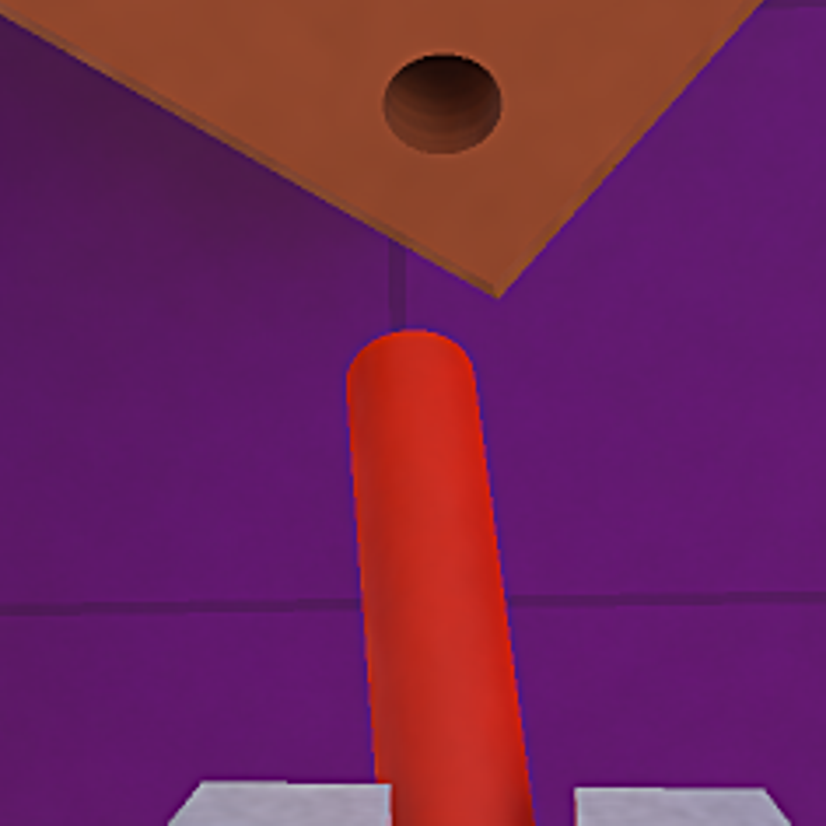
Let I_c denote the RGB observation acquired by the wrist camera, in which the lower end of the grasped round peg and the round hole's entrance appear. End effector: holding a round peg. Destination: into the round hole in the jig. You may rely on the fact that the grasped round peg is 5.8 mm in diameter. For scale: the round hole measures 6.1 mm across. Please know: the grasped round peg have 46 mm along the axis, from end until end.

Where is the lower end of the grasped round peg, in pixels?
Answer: [410, 382]
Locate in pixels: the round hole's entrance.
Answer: [442, 104]
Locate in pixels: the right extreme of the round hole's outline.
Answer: [502, 102]
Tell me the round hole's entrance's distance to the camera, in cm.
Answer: 15.5 cm
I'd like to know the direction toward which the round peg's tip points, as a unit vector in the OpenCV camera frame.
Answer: [-0.08, -0.51, 0.86]
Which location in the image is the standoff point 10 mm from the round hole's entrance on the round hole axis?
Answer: [447, 216]
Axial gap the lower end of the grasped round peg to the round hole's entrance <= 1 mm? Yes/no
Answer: no
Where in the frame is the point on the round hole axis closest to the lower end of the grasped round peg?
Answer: [454, 376]
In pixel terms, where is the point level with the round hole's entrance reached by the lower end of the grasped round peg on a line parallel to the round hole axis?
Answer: [404, 110]
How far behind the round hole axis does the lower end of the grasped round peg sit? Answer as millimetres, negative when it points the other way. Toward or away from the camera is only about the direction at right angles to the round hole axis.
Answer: 0.3
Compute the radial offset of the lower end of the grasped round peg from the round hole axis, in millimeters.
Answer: 2.0 mm
